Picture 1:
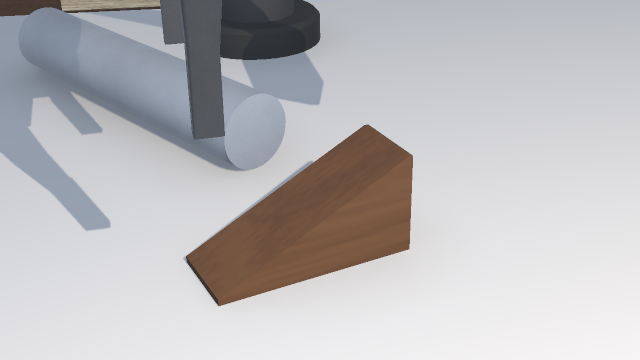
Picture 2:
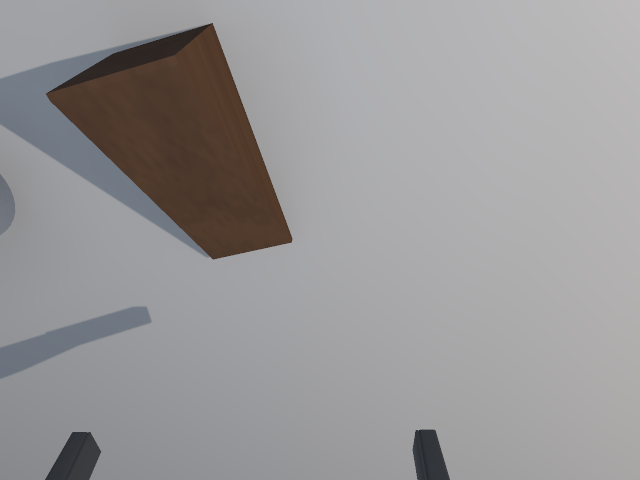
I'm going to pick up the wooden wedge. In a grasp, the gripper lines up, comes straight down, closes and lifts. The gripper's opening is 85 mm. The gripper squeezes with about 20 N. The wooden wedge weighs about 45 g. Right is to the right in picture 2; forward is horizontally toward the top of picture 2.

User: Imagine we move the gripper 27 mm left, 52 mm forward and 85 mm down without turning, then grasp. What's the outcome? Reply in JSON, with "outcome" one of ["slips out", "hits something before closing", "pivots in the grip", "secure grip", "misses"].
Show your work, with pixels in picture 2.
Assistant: Open fingertips: (79, 137) and (315, 131)
Their height above the table: 6 mm
Way in: clear.
The fingers overlap it by 28 mm from their tips.
Width at the pads: 38 mm
Once gripped, the pads press on it about 10° from head-on.
Weight: about 45 g
Center of mass: (189, 142), 1 mm horizontally from the middle of where it's gripped
The pads can hold that.
Answer: {"outcome": "secure grip"}

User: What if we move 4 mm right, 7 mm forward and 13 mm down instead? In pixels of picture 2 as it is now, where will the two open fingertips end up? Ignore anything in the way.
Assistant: (122, 382) and (423, 379)
